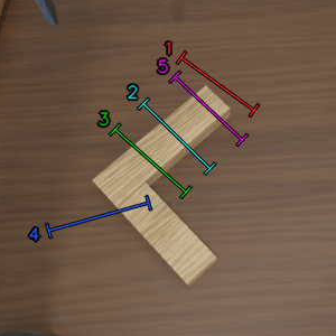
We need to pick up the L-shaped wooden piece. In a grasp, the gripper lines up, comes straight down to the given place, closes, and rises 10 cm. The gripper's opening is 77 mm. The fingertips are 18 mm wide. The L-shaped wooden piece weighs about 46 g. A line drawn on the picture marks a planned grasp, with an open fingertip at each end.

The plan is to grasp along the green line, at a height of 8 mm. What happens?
It's held firmly, and lifts cleanly.
